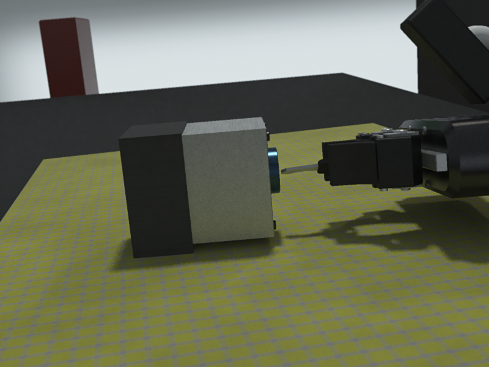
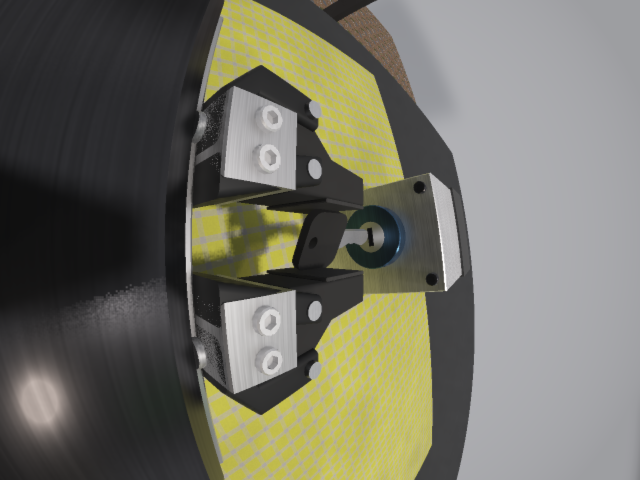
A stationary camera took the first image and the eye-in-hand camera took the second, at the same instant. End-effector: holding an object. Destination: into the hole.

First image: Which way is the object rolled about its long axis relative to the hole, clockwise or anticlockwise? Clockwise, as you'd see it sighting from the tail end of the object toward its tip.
clockwise
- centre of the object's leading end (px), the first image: [281, 172]
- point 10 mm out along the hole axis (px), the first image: [294, 168]
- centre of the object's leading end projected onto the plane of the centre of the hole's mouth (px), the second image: [367, 237]
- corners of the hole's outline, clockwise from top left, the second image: [366, 228], [371, 227], [374, 245], [369, 246]
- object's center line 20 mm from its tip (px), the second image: [341, 239]
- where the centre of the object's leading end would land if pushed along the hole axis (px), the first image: [277, 172]

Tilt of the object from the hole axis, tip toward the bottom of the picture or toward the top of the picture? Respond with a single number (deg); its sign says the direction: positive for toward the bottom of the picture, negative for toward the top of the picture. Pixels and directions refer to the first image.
3
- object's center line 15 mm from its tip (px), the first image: [305, 168]
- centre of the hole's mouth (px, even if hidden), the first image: [277, 170]

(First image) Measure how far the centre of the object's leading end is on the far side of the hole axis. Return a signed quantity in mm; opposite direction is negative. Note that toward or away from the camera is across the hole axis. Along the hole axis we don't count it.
0
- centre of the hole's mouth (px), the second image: [370, 237]
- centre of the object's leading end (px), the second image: [365, 237]

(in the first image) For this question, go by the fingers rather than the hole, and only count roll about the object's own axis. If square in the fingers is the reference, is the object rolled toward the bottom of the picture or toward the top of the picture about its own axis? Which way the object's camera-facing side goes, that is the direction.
up

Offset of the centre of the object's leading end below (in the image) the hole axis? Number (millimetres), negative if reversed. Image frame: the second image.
0
